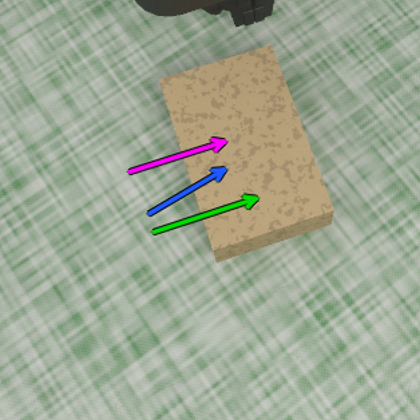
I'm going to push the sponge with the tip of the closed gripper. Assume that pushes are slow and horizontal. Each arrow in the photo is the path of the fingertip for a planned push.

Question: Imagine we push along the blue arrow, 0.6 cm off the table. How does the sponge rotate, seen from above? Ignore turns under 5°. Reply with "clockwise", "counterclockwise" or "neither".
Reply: neither
